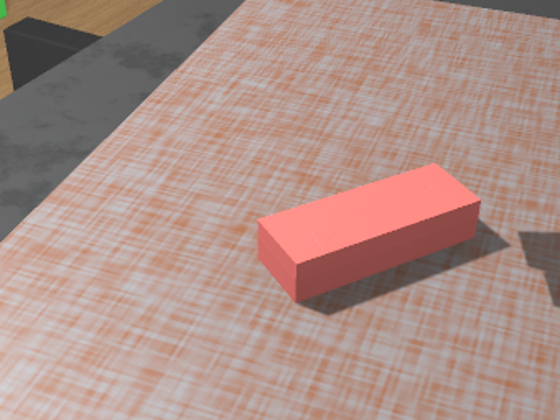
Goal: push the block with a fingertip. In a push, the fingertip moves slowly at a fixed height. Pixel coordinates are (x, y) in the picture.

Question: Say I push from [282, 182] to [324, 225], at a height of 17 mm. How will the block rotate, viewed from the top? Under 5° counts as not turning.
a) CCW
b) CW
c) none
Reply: a
